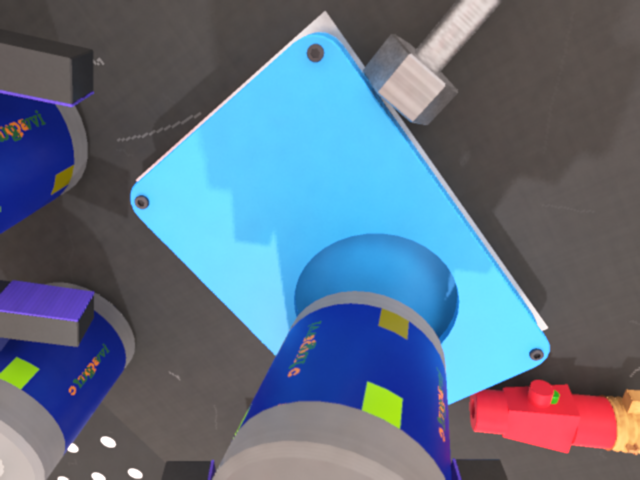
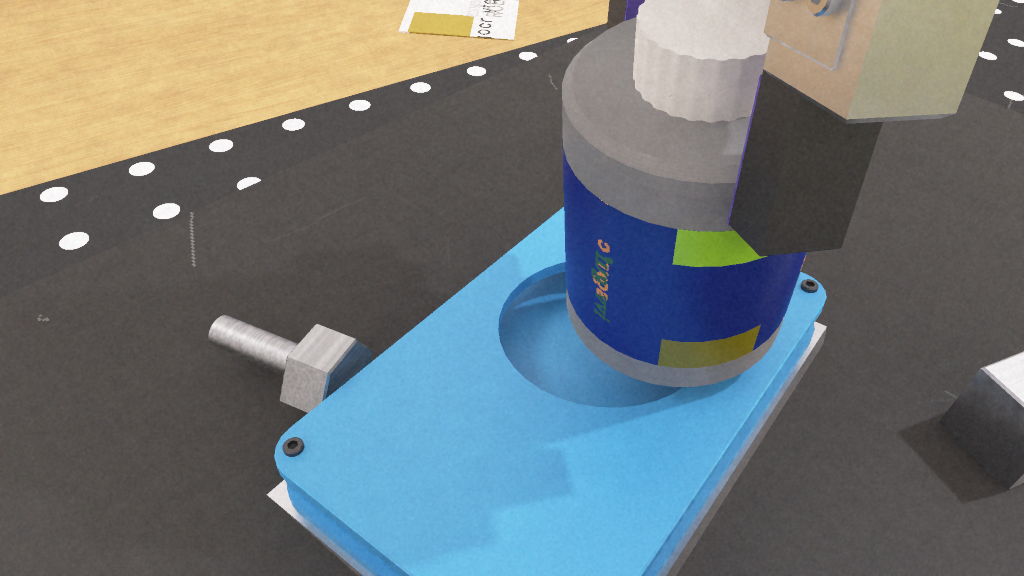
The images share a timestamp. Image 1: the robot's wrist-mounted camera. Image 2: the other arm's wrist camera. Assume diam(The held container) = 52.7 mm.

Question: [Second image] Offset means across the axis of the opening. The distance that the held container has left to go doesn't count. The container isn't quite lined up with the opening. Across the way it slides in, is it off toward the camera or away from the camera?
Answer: away

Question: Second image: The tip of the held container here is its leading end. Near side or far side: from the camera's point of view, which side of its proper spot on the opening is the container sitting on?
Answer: Far side

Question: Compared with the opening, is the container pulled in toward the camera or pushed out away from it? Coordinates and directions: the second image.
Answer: Pushed out

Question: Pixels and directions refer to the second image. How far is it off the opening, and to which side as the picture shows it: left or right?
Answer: 16.1 mm to the right

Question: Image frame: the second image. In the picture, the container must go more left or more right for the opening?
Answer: More left

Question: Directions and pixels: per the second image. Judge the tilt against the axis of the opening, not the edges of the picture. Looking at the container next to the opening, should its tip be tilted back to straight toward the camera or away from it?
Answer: Its tip should be tilted back toward the camera.

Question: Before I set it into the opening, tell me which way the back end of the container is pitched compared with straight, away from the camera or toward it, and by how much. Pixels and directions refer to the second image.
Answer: Toward the camera by 9°
